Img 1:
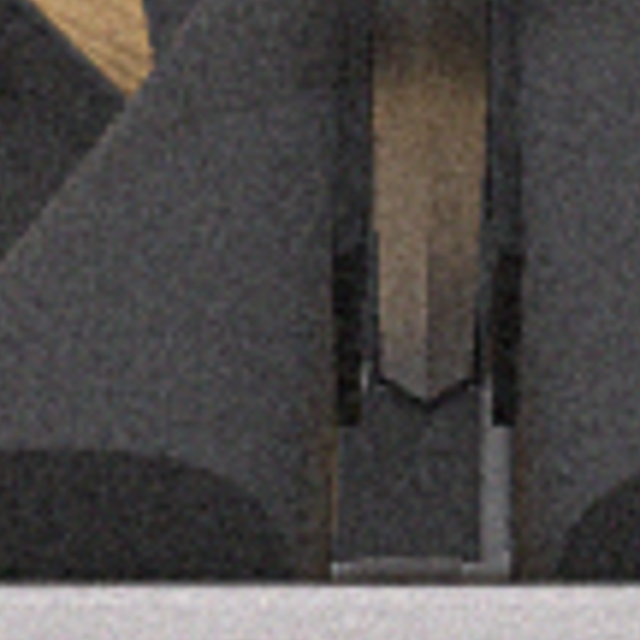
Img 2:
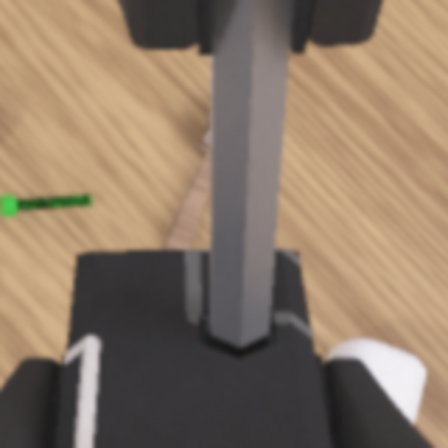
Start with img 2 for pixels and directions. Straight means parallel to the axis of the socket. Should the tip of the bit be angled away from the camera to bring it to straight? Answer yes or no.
no
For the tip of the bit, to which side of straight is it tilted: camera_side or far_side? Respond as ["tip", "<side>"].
["tip", "far_side"]
